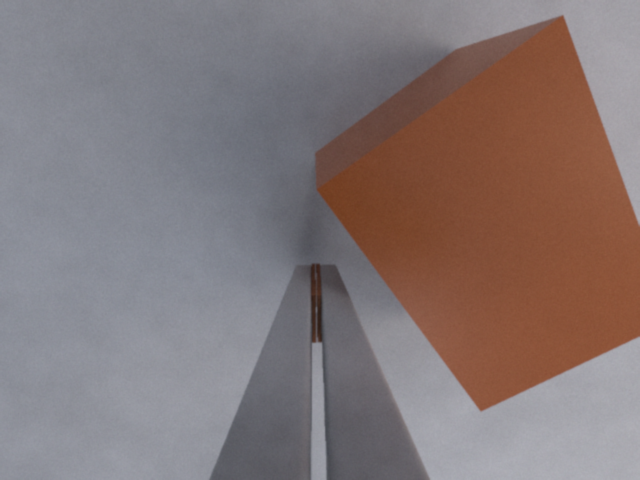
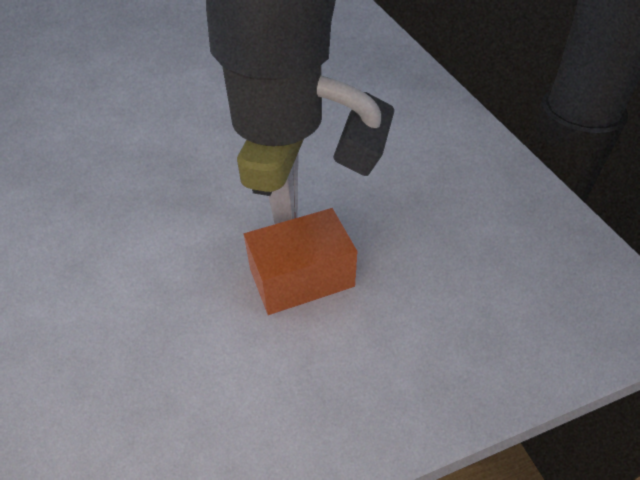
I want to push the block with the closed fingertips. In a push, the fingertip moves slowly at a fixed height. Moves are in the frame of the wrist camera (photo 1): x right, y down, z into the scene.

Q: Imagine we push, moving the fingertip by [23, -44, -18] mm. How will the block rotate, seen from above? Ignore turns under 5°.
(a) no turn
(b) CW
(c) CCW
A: b
